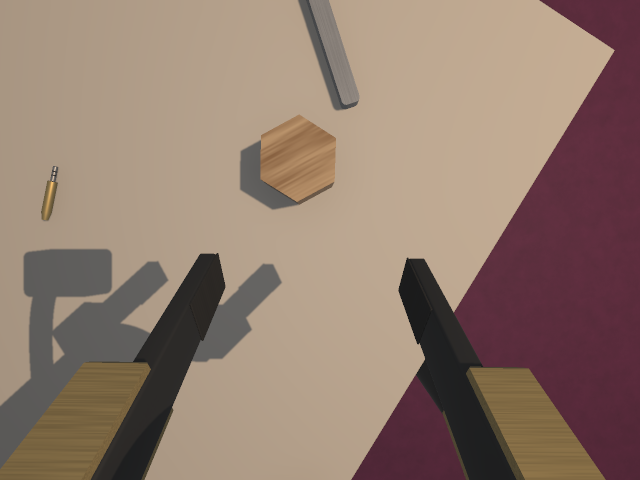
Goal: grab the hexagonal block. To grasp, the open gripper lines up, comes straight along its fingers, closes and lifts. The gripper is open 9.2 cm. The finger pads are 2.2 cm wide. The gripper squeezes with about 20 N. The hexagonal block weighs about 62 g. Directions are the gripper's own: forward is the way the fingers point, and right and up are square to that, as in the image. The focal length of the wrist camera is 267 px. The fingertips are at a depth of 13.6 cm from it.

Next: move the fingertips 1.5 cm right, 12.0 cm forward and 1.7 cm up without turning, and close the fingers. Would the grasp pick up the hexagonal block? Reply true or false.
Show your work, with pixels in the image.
Open fingertips: (279, 164) and (386, 167)
Their height above the table: 2.2 cm
Way in: a finger hits the hexagonal block at (276, 184).
Answer: false

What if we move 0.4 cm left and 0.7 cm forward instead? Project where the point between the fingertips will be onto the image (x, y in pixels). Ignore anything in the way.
(305, 263)

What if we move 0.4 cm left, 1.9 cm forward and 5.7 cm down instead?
(306, 318)
